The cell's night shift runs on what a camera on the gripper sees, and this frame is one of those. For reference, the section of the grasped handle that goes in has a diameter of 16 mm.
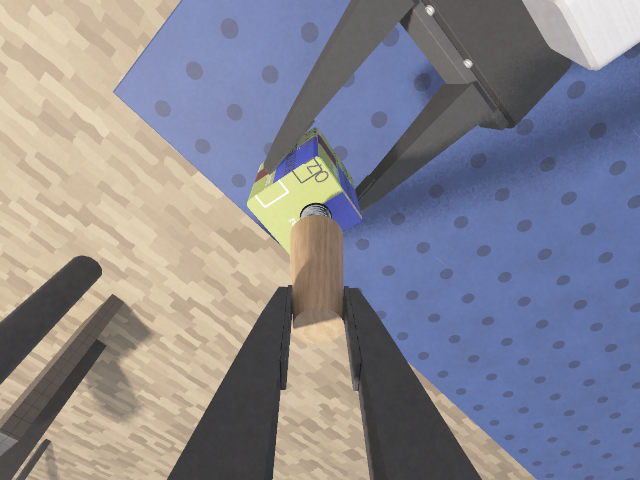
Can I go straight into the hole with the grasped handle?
Yes. It's lined up and straight, so push it straight in.
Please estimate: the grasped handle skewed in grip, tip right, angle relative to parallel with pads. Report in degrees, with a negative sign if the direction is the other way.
0
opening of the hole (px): (315, 217)
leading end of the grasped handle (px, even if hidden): (315, 217)
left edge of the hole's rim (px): (299, 217)
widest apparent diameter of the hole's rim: 32 px
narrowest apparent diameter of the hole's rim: 28 px
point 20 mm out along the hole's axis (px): (316, 237)
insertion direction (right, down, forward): [0.00, -0.52, 0.85]
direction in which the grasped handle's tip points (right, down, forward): [0.00, -0.52, 0.85]
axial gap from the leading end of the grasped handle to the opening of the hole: 0 mm
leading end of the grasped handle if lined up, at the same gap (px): (315, 217)
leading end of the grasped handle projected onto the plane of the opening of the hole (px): (315, 217)
